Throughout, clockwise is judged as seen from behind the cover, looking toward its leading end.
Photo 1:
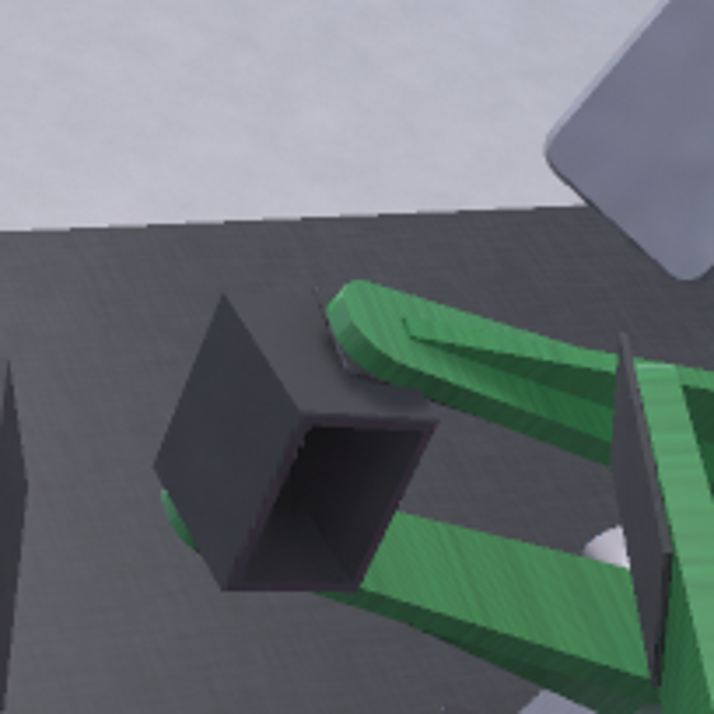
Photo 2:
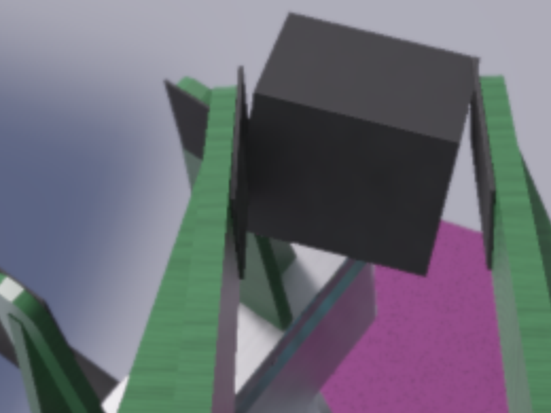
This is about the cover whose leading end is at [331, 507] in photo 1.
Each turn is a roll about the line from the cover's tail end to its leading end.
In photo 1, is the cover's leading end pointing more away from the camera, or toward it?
toward
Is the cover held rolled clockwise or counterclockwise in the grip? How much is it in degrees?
13 deg clockwise
